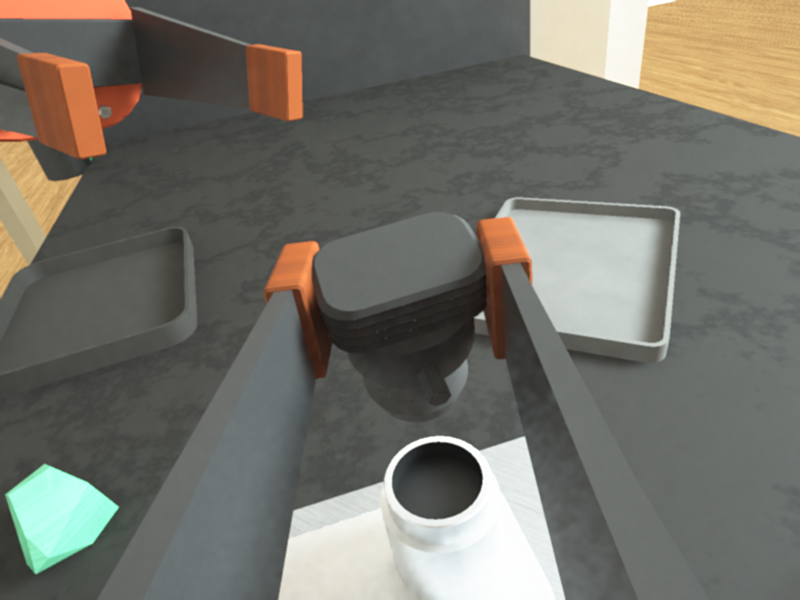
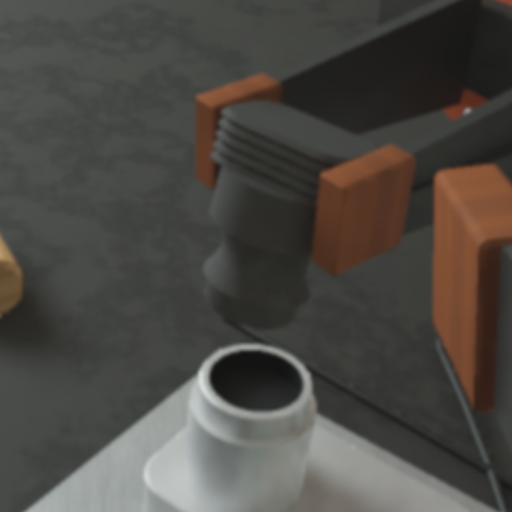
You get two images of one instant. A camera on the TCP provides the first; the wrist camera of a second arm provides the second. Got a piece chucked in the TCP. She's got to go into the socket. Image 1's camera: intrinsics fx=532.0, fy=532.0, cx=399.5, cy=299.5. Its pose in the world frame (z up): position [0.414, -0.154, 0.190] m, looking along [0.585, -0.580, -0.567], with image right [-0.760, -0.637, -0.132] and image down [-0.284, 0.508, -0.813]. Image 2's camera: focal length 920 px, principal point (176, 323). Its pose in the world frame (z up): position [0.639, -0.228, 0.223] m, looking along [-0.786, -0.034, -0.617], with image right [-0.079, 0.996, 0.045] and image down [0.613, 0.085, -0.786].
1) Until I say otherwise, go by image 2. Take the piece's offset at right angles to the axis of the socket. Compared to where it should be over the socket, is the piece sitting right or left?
left

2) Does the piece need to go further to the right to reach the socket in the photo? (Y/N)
Y

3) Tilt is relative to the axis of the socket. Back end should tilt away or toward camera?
toward

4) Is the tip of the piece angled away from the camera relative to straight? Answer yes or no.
no

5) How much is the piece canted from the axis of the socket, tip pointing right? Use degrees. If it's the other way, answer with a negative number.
-9

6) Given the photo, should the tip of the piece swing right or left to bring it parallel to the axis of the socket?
right

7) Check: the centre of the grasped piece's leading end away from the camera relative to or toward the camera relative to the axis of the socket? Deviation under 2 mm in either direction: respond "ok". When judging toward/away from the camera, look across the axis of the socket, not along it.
toward

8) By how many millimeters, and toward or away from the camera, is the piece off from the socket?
5.8 mm toward the camera.
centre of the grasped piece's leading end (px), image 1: (417, 384)
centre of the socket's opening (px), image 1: (436, 477)
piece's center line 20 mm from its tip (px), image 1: (408, 331)
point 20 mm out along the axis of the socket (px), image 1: (428, 423)
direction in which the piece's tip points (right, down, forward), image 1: [0.12, 0.67, 0.74]
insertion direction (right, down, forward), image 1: [0.13, 0.81, 0.57]
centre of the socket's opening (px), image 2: (256, 379)
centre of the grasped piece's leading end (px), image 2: (249, 305)
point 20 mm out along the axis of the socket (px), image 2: (264, 313)
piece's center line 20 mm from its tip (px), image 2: (274, 223)
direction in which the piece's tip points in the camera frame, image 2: [-0.22, 0.85, 0.49]
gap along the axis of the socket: 26.0 mm
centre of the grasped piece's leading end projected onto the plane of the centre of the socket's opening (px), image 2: (238, 393)
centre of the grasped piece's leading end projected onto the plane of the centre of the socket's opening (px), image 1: (428, 456)

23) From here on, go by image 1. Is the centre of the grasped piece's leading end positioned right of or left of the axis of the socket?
left

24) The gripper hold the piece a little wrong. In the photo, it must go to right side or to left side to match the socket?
Right side
